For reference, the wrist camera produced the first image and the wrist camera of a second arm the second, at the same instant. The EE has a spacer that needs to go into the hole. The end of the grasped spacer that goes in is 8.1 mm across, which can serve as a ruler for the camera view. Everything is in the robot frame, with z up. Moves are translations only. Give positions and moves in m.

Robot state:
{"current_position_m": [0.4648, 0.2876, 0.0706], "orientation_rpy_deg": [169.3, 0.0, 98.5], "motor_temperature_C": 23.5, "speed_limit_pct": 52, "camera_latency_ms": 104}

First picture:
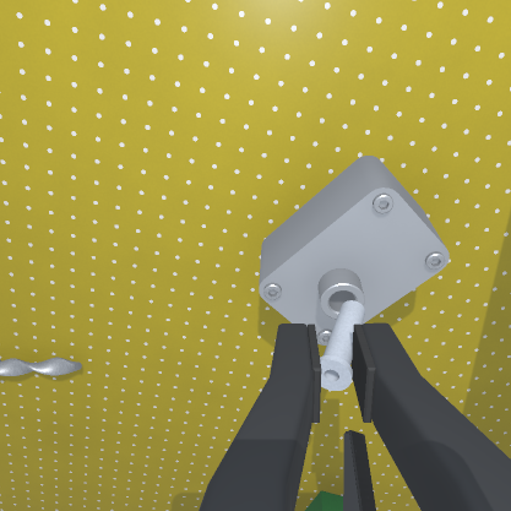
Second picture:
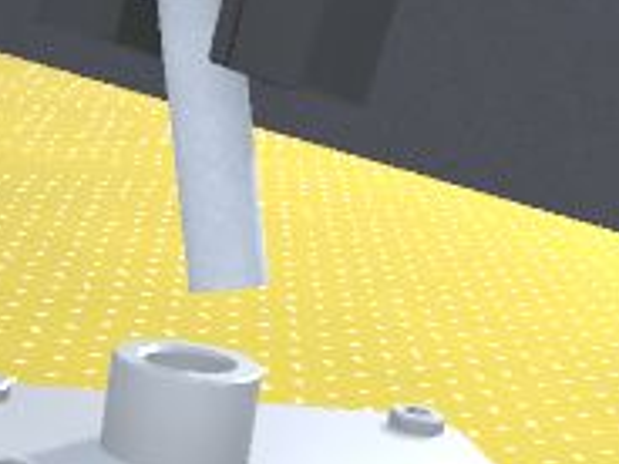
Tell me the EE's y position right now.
0.2876 m
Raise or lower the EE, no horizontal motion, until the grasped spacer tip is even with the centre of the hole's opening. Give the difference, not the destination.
[0.0000, 0.0000, -0.0077]
